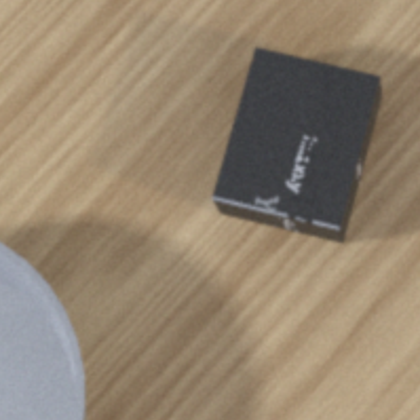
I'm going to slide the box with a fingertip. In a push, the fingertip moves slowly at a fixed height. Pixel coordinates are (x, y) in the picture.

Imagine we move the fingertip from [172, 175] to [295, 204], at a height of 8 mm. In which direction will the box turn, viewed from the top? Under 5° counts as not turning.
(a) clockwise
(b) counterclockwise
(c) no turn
b
